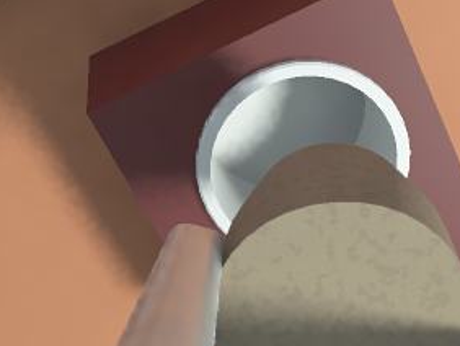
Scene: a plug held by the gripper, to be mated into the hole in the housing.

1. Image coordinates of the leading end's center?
[332, 218]
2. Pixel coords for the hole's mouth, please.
[305, 166]
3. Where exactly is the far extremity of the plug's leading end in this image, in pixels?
[359, 284]
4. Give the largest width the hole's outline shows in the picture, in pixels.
189 px
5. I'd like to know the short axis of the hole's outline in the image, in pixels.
171 px
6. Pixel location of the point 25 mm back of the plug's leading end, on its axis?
[340, 308]
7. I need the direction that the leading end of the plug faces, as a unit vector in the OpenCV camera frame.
[-0.05, -0.46, 0.89]
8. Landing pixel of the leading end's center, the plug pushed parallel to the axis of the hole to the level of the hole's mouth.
[305, 151]
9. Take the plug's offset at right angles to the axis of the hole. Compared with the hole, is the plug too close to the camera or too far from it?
Too close
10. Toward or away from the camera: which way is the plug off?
Toward the camera
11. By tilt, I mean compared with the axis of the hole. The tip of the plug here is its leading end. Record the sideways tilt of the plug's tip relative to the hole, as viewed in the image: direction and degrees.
Right, 8.0°
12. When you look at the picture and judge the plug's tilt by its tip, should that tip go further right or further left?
The tip should go further left.
